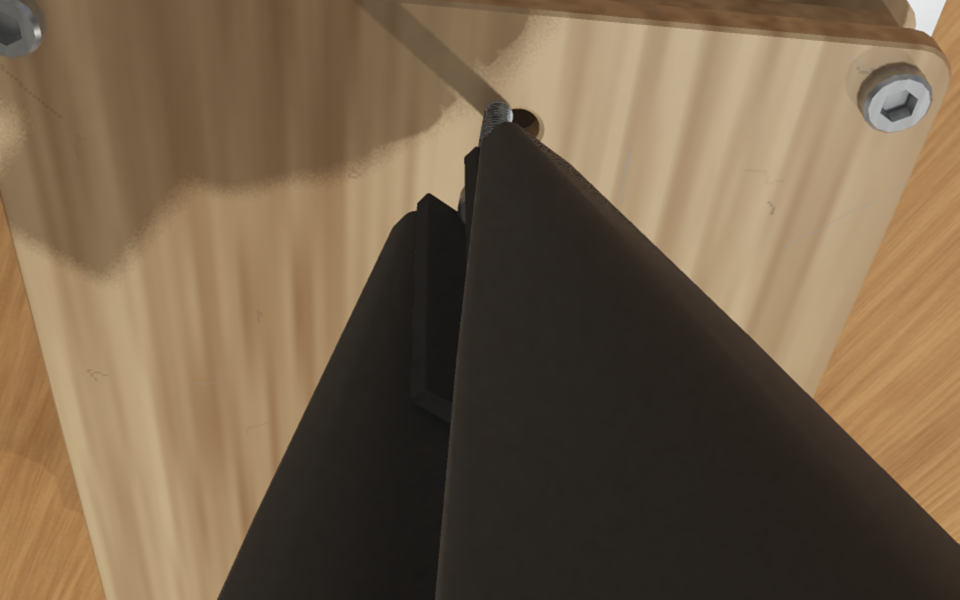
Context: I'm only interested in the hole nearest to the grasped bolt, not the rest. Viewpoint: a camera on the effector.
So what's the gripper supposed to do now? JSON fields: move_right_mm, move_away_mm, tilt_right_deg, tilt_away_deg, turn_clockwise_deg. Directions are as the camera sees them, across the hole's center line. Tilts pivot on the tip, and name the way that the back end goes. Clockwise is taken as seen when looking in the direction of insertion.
{"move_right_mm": 1.9, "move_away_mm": 2.2, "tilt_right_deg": 4, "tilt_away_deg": 4, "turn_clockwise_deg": 0}
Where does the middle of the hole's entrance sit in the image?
[517, 130]
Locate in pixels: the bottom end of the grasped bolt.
[498, 113]
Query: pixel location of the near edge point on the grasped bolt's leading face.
[497, 100]
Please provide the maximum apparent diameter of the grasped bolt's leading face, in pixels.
30 px
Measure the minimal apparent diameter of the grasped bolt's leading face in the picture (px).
27 px
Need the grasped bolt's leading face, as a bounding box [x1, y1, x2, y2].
[483, 100, 513, 127]
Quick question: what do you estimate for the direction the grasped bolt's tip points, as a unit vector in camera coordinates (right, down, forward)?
[0.07, -0.60, 0.80]
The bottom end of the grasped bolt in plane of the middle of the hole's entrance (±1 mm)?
yes
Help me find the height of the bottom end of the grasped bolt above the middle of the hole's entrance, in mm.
0.3 mm
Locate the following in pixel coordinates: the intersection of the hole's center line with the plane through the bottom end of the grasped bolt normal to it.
[517, 131]
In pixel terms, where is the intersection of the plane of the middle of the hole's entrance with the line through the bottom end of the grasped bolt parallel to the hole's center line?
[498, 112]
